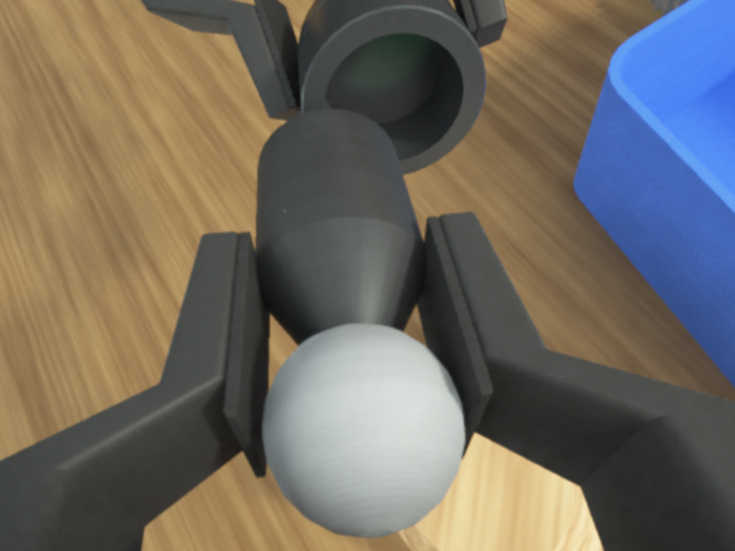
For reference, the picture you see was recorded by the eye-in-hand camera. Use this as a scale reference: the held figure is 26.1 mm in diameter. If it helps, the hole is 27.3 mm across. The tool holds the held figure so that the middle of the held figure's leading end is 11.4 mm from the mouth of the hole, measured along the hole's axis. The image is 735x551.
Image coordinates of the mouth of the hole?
(393, 104)
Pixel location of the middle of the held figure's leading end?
(327, 170)
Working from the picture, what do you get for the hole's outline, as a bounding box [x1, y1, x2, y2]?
[324, 33, 463, 162]
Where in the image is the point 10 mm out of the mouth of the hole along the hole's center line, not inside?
(402, 133)
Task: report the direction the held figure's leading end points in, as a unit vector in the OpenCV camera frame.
[-0.09, -0.73, 0.67]
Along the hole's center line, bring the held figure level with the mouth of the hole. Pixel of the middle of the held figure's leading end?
(323, 136)
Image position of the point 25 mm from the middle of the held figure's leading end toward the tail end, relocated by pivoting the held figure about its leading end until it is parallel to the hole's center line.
(338, 270)
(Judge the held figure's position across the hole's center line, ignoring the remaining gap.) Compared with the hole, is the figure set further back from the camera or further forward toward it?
Further back
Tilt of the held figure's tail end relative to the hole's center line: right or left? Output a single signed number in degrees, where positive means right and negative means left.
1
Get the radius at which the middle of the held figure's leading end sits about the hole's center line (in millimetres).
15.2
